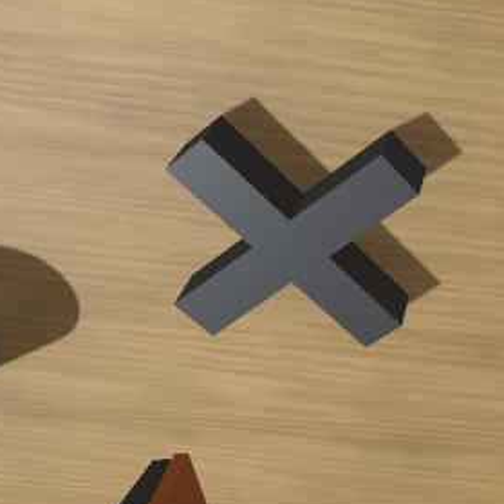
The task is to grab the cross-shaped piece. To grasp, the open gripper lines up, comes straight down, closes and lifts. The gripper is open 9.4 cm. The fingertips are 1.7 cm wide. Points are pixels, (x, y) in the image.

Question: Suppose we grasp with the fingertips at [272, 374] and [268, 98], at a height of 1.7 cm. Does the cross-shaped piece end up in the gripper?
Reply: No.
